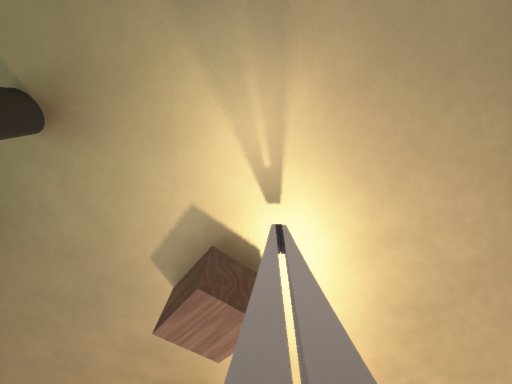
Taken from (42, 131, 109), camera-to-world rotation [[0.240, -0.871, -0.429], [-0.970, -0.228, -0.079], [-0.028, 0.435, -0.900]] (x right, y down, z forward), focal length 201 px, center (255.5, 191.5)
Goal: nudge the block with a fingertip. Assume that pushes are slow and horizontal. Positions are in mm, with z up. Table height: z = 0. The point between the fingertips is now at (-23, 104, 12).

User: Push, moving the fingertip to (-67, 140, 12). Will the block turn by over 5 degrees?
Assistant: Yes
